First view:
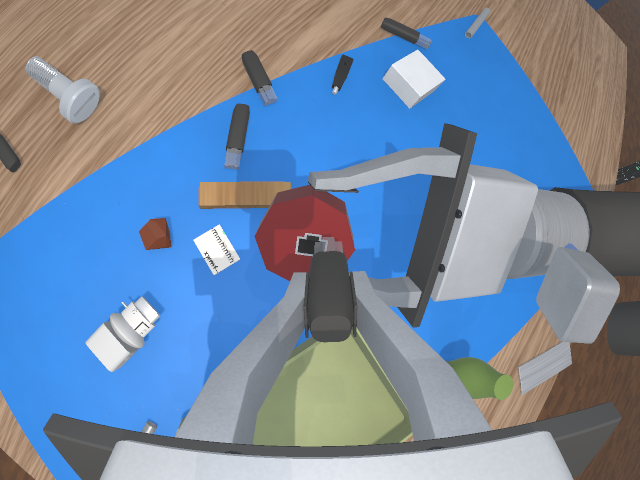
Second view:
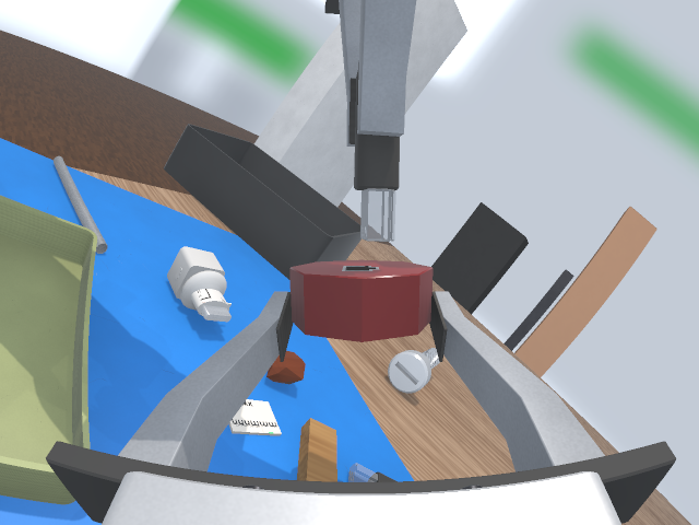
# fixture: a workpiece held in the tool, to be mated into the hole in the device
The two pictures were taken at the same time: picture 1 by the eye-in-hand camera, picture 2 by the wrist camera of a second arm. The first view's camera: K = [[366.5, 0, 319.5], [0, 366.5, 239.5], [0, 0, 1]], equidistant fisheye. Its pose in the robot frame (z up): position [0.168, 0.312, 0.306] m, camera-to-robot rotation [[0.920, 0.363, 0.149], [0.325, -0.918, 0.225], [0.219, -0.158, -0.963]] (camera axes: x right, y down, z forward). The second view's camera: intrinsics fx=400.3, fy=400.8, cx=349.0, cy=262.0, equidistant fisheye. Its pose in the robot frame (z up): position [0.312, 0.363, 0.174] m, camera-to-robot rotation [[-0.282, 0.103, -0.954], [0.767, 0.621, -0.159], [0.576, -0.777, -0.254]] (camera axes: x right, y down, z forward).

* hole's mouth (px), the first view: (311, 247)
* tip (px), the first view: (328, 248)
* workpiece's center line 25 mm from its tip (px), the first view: (329, 277)
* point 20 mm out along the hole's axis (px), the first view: (309, 268)
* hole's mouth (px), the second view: (357, 268)
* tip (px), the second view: (374, 240)
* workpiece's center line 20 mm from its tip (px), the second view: (376, 173)
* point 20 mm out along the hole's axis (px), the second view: (357, 205)
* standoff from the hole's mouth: 0.0093 m
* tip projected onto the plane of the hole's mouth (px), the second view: (374, 271)
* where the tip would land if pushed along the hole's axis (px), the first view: (328, 239)

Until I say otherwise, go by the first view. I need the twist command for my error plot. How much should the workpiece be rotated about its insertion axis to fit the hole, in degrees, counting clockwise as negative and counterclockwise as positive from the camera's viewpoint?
-10°

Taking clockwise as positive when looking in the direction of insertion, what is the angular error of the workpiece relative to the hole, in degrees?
-10°

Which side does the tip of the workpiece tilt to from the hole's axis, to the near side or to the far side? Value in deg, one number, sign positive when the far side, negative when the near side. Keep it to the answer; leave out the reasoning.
1

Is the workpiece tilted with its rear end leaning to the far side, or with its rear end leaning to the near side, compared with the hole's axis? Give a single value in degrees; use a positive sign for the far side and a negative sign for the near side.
-1

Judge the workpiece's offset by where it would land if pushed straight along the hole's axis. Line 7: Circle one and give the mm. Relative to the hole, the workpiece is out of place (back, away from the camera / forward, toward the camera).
Forward, toward the camera, 4.5 mm

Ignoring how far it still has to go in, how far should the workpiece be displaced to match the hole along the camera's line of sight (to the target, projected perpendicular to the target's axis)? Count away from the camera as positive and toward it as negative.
+4.5 mm

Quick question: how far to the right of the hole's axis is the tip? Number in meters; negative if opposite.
0.0077
